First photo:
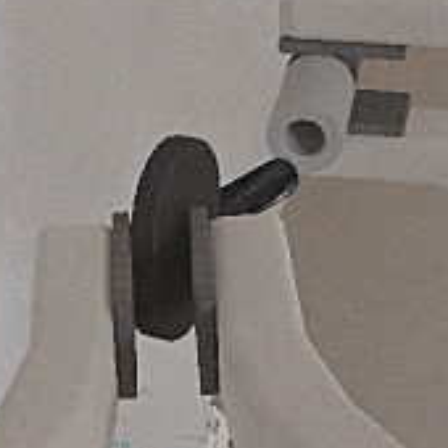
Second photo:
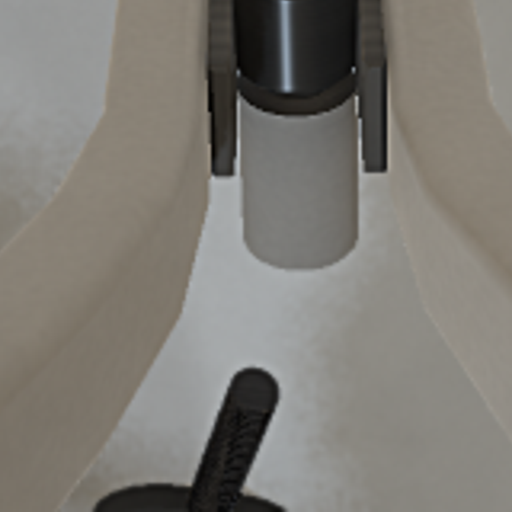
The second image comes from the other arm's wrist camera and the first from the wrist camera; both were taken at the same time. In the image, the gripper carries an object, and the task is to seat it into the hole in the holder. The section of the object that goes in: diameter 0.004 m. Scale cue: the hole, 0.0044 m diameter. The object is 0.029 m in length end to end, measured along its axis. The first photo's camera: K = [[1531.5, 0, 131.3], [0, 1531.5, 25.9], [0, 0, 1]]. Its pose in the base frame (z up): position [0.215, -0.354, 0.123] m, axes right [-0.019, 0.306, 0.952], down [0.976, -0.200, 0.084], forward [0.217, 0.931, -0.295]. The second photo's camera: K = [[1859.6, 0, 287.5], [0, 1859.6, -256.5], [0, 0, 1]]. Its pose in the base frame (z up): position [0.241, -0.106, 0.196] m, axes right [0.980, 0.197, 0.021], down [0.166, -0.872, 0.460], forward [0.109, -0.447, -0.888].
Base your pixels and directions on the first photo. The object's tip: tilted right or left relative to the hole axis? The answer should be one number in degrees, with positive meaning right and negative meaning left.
18.1
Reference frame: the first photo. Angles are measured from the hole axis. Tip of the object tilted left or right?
Right
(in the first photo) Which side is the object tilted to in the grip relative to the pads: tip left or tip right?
right
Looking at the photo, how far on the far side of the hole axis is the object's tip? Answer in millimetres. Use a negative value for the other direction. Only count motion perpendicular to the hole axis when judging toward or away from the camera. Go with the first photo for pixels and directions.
-3.5
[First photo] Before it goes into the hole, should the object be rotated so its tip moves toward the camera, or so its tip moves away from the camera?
It should be rotated so its tip moves toward the camera.
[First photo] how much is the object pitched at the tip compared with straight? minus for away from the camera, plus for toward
-10.8°
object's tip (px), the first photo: (281, 176)
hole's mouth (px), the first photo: (303, 139)
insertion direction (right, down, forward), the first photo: [0.23, -0.41, 0.88]
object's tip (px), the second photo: (255, 388)
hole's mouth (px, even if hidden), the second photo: (301, 233)
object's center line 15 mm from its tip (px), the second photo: (214, 492)
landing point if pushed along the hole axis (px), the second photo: (249, 232)
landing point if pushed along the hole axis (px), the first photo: (301, 109)
